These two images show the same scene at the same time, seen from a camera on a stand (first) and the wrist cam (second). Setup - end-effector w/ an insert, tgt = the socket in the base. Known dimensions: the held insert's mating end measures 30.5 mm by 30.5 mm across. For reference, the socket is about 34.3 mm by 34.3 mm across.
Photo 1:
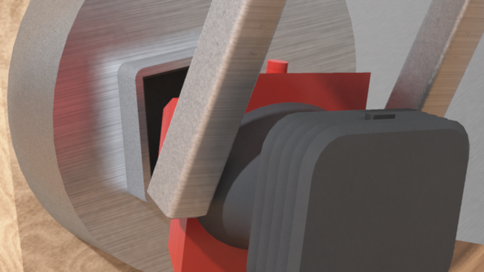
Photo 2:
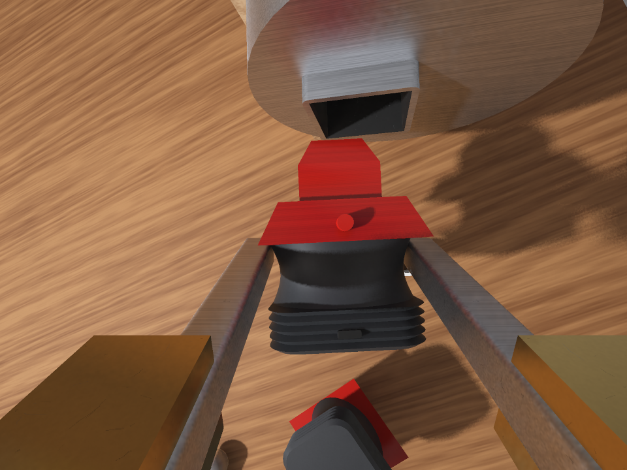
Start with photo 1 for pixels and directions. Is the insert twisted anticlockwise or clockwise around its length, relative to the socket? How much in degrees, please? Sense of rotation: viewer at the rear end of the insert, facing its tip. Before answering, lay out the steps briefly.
Across its tip, its midline runs from (184, 174) to (191, 107)
Matched to the socket, that would run from (189, 173) to (186, 108)
So it's rolled about 12° clockwise
=> clockwise, 12°
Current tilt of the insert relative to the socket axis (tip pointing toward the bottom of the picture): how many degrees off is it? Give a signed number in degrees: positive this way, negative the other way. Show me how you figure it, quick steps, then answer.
Tip at (187, 141)
50 mm back along its center line: (306, 187)
If it were straight, that would be at (303, 184)
The difference has a component of 1.9 px toward the bottom of the picture
At about 3.95 px/mm, that's 1.9 / 3.95 = 0.5 mm
Its rear end leans asin(0.5 / 50) = 1° that way, so its tip points toward the top of the picture
=> -1
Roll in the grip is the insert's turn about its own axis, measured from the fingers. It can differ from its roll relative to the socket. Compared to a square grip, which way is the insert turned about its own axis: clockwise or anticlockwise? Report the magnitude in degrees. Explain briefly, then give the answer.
Across its tip, its midline runs from (184, 174) to (191, 107)
Square in the fingers, that would run from (184, 174) to (191, 107)
So it's rolled about 0°
=> 0°
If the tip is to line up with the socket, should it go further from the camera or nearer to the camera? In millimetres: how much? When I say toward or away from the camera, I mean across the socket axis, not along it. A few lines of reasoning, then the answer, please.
Photo 1: tip at (187, 141), socket at (198, 123)
Photo 2: tip at (335, 147), socket at (361, 118)
Let g be the gap along the axis, d the offset away from photo 1's camera, and s the offset downward in photo 1
s ≈ 6.0 mm
In photo 1 it looks -1.0 mm out along the axis: 0.62 g + 0.78 d - 0.01 s = -1.0
In photo 2 it looks 10.3 mm out along the axis: 0.92 g + 0.18 d + 0.35 s = 10.3
Solving: g = 10.8 mm, d = -9.8 mm
=> further, 9.8 mm
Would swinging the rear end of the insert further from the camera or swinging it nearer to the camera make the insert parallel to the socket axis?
nearer
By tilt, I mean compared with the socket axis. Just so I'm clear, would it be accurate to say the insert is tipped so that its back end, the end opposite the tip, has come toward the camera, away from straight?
No
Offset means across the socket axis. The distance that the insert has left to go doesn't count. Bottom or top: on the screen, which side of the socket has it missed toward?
bottom
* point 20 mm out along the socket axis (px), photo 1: (239, 137)
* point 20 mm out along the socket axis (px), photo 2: (363, 167)
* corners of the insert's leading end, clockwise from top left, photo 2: (311, 140), (361, 138), (355, 153), (312, 155)
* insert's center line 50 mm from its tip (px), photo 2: (341, 266)
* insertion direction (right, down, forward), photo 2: [-0.02, -1.00, 0.03]
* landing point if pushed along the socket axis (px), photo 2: (334, 122)
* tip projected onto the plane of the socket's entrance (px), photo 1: (166, 133)
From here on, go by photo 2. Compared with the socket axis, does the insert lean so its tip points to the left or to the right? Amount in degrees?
left, 1°
